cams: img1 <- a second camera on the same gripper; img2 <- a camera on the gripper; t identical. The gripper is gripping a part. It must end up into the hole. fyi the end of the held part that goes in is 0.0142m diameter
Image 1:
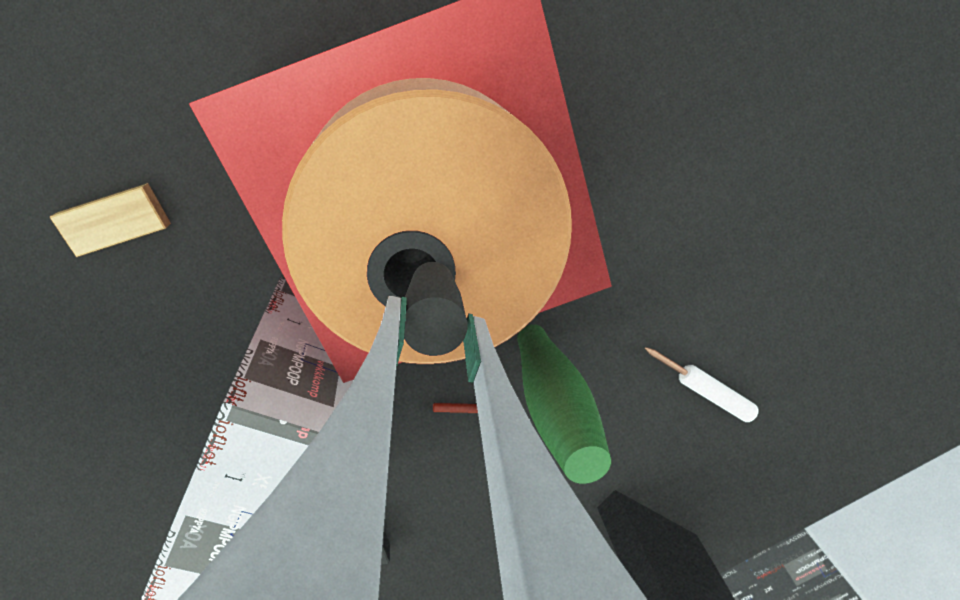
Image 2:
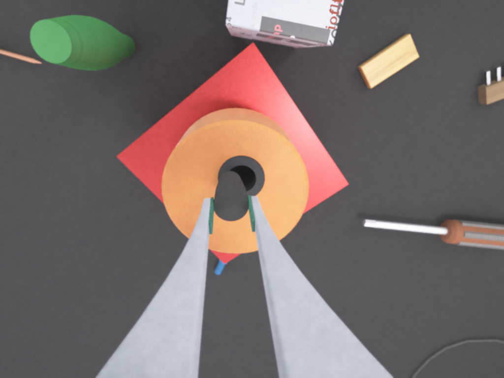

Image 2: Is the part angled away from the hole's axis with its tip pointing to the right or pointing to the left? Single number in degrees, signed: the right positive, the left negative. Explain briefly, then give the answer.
Tip at (230, 181)
20 mm back along its center line: (230, 198)
If it were straight, that would be at (228, 198)
The difference has a component of 2.1 px to the right
At about 2.27 px/mm, that's 2.1 / 2.27 = 0.9 mm
Its rear end leans asin(0.9 / 20) = 3° that way, so its tip points to the left
Answer: -3
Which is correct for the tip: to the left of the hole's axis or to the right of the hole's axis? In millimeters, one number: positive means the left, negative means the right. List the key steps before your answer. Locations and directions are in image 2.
Tip at (230, 181), hole at (241, 179)
Gap along the axis ≈ 1.4 mm
Pushed straight in, it lands at (230, 180)
Its miss has a component of 11.2 px to the left
Scale that way ≈ 1.98 px/mm
Offset = 11.2 / 1.98 = 5.7 mm
Answer: 5.7
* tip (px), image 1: (432, 280)
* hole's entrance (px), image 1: (411, 274)
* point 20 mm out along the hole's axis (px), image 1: (414, 308)
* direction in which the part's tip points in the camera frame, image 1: [-0.08, -0.41, 0.91]
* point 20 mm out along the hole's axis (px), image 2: (241, 196)
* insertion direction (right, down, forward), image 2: [-0.04, -0.42, 0.91]
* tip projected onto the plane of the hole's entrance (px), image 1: (432, 278)
